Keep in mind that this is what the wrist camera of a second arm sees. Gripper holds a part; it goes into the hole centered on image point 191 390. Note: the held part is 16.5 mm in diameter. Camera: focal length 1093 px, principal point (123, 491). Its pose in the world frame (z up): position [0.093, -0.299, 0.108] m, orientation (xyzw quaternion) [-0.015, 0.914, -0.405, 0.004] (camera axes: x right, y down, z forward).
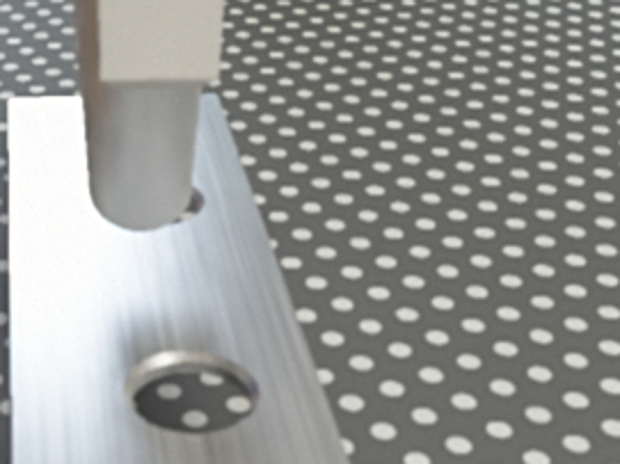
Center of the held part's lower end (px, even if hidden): (139, 189)
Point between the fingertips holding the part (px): (147, 21)
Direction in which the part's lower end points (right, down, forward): [0.01, 0.28, 0.96]
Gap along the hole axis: 10 mm
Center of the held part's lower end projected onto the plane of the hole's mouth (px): (138, 248)
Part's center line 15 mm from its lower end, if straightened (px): (140, 95)

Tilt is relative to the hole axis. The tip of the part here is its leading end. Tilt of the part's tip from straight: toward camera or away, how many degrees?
Away, 32°

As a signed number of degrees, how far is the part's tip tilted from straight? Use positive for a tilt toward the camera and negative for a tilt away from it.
-32°

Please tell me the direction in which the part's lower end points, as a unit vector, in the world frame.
[0.01, -0.53, -0.85]

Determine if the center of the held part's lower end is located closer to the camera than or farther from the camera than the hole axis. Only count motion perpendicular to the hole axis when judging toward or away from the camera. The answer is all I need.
Farther

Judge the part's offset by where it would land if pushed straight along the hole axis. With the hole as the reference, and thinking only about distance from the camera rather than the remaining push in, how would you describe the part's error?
Further from the camera than the target

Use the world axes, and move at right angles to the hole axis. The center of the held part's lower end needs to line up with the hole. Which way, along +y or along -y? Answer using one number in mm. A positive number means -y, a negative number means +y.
-38

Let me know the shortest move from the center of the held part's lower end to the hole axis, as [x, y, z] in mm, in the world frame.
[-8.1, 38.4, 0.0]
